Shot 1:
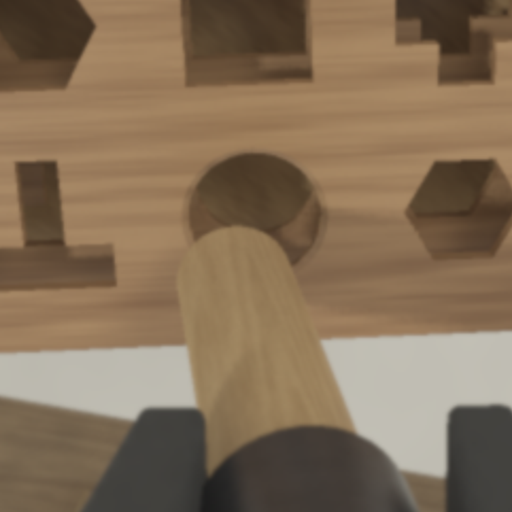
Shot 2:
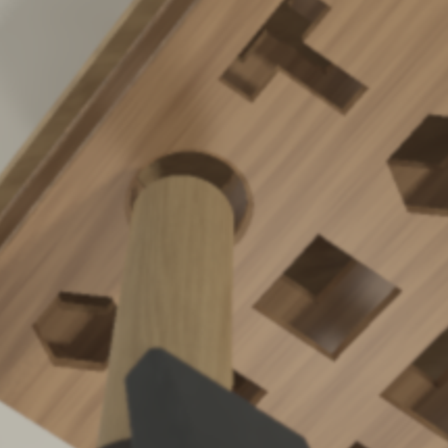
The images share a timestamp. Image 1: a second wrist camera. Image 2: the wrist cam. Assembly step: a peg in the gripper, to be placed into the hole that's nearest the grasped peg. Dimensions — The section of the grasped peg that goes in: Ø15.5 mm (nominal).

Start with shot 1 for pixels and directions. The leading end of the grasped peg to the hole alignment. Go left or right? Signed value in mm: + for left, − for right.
-2.8

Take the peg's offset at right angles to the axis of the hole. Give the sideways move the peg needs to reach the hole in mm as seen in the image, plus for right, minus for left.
+2.8 mm

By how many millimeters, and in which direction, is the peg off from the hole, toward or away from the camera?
4.1 mm away from the camera

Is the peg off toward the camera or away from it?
away
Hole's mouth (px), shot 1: (254, 218)
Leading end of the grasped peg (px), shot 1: (234, 280)
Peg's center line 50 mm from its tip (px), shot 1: (290, 483)
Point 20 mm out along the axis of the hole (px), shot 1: (255, 271)
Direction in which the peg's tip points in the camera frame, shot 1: [-0.17, -0.31, 0.93]
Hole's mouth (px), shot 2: (188, 206)
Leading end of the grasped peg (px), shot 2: (182, 218)
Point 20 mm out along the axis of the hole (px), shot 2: (193, 269)
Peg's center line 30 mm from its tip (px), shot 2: (171, 347)
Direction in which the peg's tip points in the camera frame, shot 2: [0.16, -0.42, 0.89]
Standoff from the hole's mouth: 13.2 mm
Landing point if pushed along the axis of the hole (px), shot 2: (180, 180)
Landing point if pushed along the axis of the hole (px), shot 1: (235, 244)
